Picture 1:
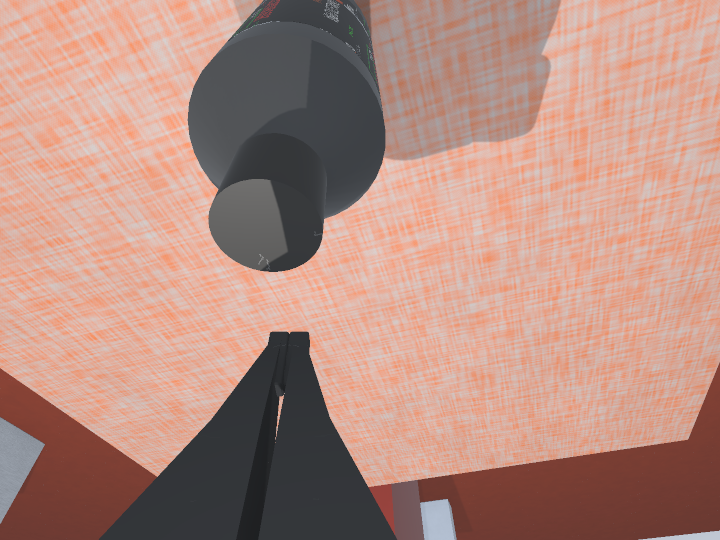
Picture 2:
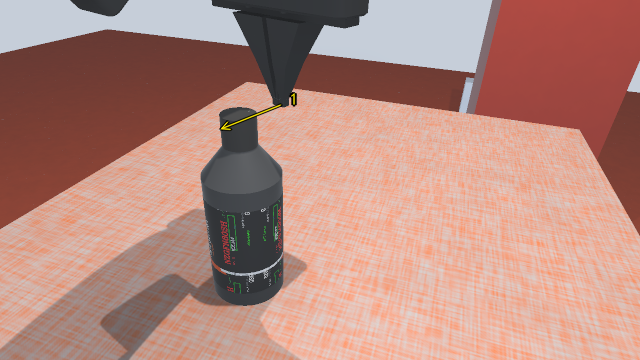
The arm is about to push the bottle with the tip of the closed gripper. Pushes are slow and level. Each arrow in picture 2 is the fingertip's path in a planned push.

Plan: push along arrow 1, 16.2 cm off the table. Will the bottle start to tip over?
Yes.

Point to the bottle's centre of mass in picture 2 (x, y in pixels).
(245, 221)
